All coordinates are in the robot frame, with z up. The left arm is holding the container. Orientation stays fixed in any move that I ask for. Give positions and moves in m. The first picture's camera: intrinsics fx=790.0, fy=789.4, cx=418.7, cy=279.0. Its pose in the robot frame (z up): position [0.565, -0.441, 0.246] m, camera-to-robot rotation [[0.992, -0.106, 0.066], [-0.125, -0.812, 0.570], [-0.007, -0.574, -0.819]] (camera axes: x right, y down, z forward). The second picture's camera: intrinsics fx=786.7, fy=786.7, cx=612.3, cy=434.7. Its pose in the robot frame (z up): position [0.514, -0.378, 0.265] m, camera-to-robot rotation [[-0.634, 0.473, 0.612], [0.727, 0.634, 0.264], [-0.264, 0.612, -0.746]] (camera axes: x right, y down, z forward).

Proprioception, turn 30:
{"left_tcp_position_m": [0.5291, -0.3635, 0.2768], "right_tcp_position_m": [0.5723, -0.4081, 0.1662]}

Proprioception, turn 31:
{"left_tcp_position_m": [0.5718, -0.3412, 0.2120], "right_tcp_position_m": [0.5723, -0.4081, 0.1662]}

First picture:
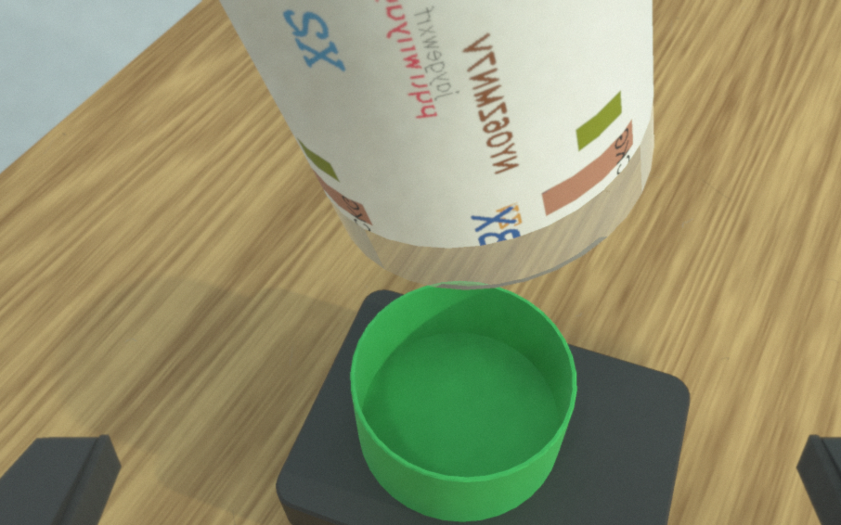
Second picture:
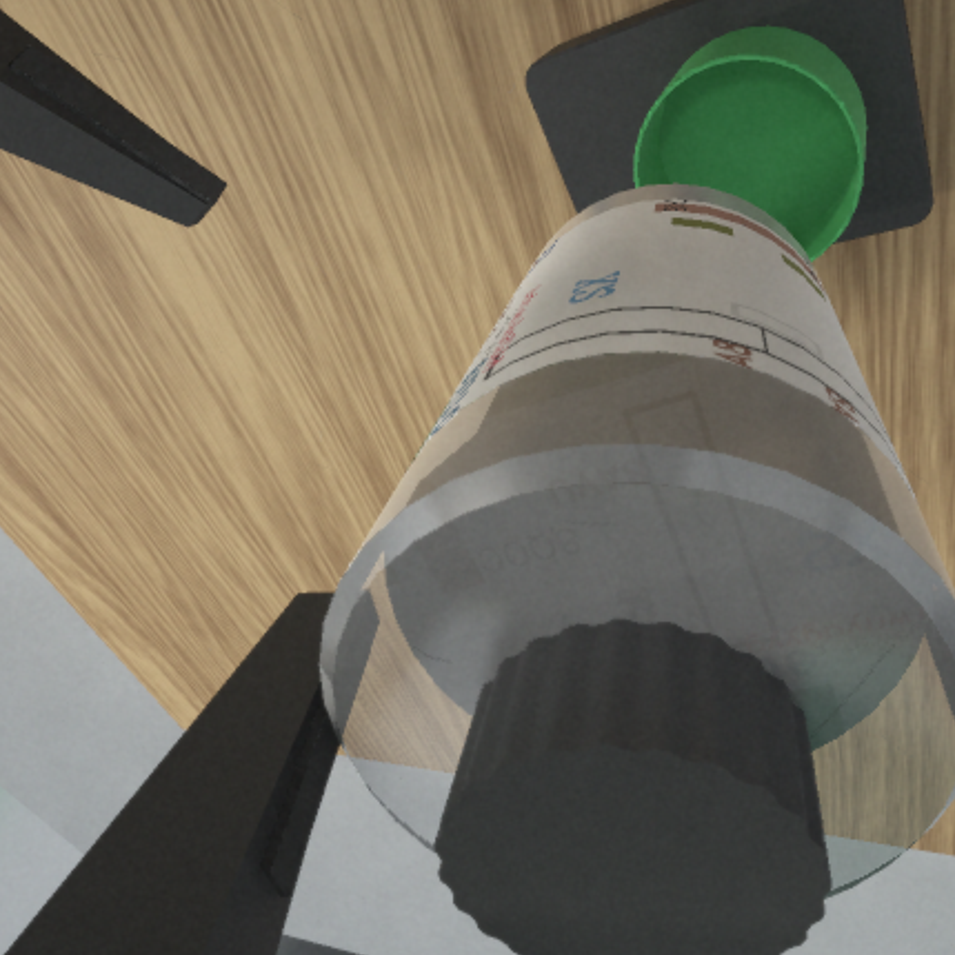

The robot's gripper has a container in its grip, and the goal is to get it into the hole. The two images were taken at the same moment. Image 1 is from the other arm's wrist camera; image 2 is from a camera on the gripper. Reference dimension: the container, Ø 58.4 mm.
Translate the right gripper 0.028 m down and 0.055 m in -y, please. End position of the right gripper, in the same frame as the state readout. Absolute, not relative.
[0.5723, -0.4631, 0.1382]

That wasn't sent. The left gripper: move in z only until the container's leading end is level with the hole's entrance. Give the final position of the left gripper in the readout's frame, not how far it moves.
[0.5718, -0.3412, 0.1268]
